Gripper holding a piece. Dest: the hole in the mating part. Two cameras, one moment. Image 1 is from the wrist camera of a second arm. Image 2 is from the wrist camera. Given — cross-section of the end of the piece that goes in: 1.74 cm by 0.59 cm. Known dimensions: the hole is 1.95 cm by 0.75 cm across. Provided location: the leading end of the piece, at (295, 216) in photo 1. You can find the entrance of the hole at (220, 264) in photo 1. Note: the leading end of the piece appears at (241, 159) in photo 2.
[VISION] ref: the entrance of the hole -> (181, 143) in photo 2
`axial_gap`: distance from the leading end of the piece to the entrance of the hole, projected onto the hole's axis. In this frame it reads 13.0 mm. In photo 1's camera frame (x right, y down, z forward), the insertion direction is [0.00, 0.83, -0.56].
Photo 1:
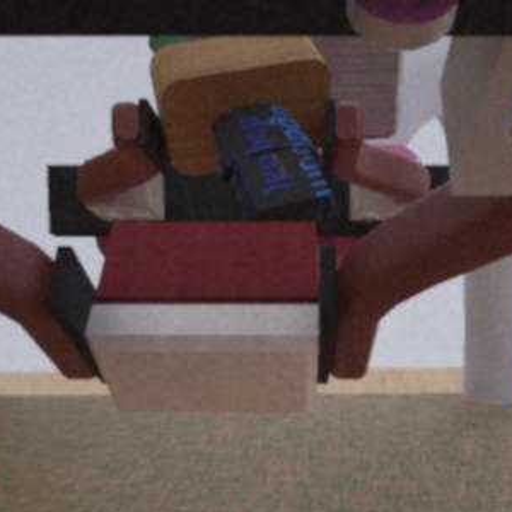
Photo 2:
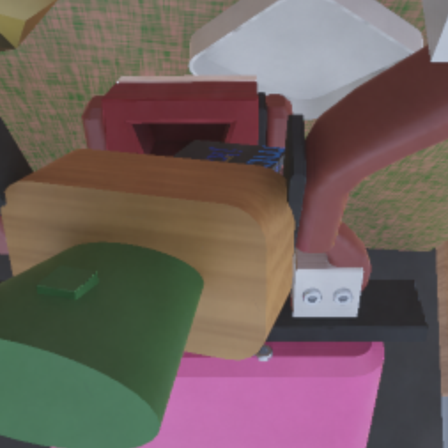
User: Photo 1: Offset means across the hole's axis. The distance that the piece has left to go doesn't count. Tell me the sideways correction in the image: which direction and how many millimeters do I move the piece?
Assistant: Left, 12.0 mm

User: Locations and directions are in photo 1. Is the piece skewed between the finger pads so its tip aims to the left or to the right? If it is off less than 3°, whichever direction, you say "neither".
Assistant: Right
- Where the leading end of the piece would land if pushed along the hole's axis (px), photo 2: (242, 138)
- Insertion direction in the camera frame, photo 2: [0.01, -0.46, 0.89]
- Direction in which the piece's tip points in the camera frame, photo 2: [0.31, -0.44, 0.84]
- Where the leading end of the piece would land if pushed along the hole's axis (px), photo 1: (295, 268)
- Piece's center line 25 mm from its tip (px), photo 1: (257, 136)
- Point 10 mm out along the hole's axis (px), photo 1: (224, 223)
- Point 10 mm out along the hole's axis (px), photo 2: (176, 159)

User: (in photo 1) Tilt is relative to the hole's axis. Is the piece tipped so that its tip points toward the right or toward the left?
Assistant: Its tip points toward the right.

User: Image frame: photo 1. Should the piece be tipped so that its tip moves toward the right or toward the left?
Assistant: Its tip should move toward the left.

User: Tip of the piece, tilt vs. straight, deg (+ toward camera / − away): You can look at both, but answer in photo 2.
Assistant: 3°

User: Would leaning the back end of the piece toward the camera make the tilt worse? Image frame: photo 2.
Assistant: No
